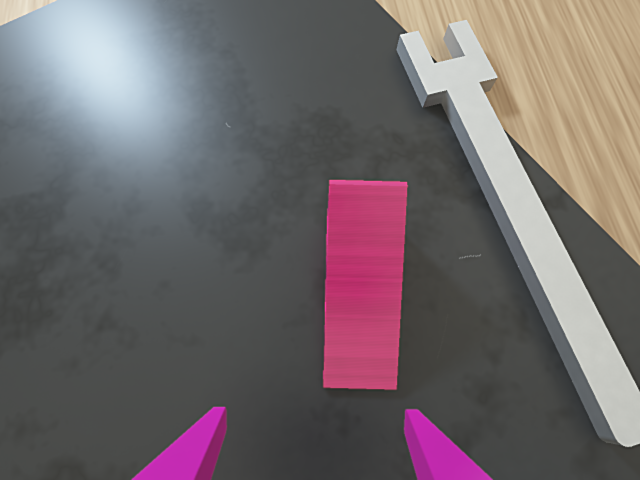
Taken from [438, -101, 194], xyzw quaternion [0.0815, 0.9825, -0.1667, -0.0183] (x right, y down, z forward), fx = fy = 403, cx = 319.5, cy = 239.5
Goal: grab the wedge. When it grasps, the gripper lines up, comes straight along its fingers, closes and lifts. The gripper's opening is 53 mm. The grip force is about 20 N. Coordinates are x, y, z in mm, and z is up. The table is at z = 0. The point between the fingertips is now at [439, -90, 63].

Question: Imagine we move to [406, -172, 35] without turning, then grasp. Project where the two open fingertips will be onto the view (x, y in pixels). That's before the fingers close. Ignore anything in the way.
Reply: [299, 196] and [421, 198]

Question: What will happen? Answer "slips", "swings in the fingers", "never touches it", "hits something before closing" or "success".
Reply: success

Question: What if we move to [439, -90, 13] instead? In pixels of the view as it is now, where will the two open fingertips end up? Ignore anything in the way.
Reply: [251, 407] and [379, 409]

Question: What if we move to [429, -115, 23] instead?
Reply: [266, 339] and [394, 341]

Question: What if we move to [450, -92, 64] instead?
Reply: [189, 419] and [370, 421]
